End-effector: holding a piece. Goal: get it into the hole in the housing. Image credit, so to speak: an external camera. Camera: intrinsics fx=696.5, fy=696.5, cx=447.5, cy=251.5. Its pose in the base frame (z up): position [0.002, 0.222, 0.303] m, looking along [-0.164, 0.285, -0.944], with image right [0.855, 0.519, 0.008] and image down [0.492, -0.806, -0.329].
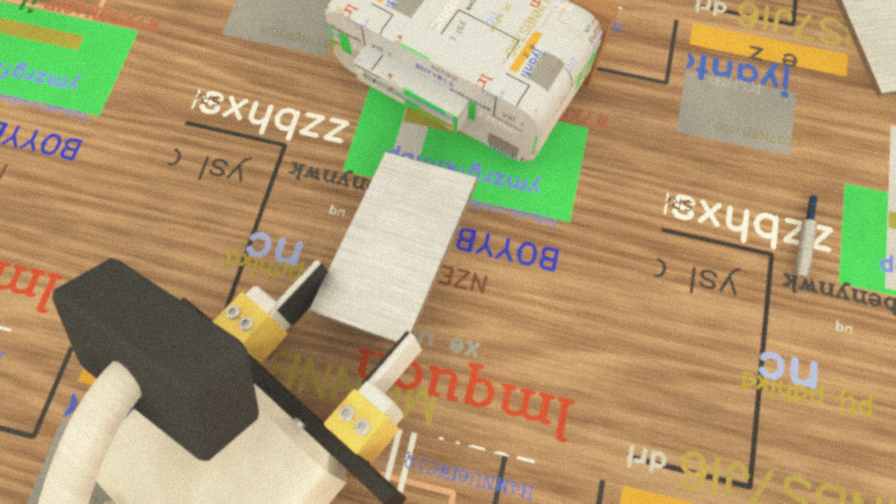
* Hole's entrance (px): (405, 97)
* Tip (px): (431, 166)
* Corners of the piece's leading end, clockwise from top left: (385, 151), (476, 177), (478, 181), (387, 156)
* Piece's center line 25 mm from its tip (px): (409, 214)
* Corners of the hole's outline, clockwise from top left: (363, 72), (447, 117), (447, 123), (364, 78)
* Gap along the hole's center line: 22 mm
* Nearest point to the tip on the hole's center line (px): (378, 134)
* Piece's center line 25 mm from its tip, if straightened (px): (400, 211)
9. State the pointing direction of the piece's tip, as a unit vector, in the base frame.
[-0.16, 0.99, 0.00]
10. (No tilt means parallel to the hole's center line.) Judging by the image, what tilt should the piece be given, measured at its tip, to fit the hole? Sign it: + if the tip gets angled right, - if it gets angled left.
9°
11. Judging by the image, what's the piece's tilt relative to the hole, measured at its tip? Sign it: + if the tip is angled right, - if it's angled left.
-9°
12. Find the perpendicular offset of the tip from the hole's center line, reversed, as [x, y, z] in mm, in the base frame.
[-27.5, 0.0, 2.8]
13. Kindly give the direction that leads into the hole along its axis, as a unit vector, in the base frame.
[0.00, 1.00, 0.00]
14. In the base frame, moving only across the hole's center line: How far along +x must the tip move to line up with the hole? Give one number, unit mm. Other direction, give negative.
-27
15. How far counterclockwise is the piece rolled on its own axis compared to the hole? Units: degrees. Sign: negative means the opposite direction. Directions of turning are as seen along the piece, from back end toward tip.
11
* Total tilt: 9°
